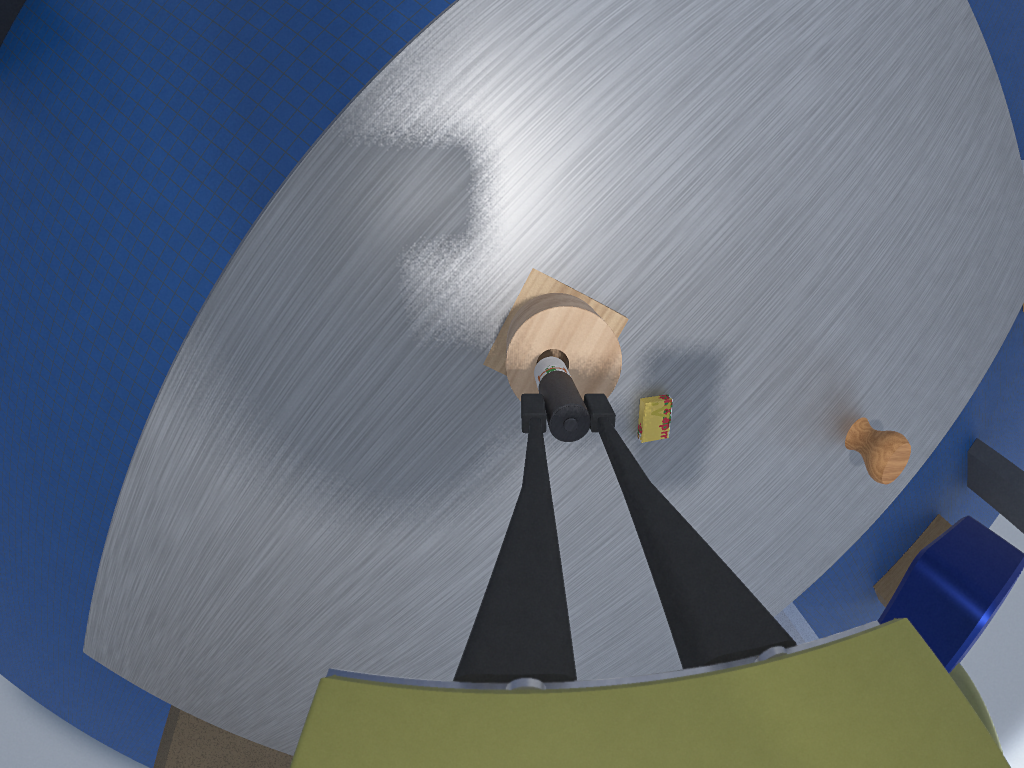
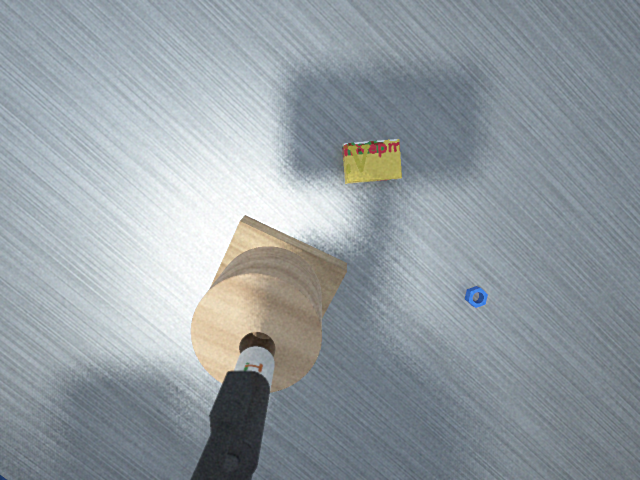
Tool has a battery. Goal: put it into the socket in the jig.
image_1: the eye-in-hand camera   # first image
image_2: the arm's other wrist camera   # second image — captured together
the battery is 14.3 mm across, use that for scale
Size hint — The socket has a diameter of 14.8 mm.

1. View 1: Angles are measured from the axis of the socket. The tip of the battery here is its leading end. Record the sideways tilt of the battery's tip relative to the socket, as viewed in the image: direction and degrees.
Left, 2°

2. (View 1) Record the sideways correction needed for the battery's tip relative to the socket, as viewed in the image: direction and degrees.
Right, 2°

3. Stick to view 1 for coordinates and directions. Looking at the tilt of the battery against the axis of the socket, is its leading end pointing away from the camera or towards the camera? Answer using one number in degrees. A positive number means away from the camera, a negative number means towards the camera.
-3

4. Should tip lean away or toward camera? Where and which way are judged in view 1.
away
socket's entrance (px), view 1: [552, 364]
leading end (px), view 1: [550, 372]
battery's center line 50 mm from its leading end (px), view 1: [570, 423]
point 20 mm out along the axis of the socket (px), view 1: [557, 379]
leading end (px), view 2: [256, 363]
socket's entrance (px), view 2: [257, 348]
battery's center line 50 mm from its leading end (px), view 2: [230, 460]
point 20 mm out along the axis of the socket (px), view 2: [248, 377]
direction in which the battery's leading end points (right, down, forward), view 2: [-0.03, -0.18, 0.98]
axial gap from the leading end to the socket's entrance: 0.0081 m
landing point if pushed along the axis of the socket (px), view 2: [259, 352]
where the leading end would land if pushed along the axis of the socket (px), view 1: [548, 366]

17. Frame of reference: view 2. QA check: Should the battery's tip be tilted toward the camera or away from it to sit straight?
The tip should be tilted 4° toward the camera.

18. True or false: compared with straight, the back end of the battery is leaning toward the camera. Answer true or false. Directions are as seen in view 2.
true
